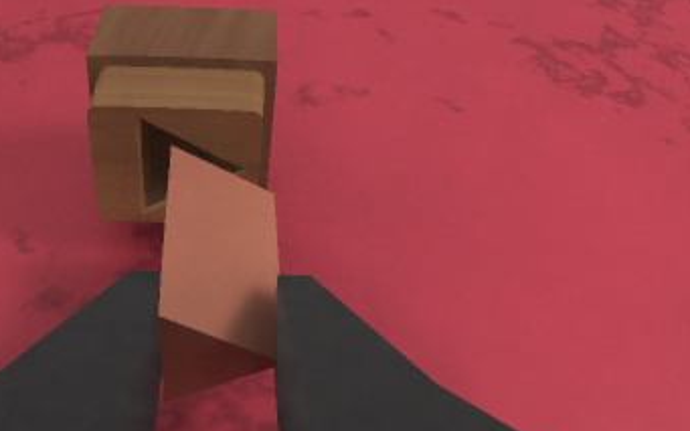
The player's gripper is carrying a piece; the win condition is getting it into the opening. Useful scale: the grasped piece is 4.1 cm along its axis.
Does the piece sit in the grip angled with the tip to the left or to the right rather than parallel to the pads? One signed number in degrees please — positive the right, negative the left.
-1
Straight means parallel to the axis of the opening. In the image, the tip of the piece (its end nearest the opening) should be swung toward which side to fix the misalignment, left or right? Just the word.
right
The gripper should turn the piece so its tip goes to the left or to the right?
So the tip goes to the right.
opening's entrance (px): (175,168)
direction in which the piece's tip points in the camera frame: [-0.03, -0.77, 0.64]
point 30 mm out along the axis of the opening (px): (160,279)
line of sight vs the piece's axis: 41 degrees
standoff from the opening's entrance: 6.6 mm
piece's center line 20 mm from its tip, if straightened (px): (199,267)
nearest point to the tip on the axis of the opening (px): (172,190)
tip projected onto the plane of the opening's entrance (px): (208,171)
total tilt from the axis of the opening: 2 degrees
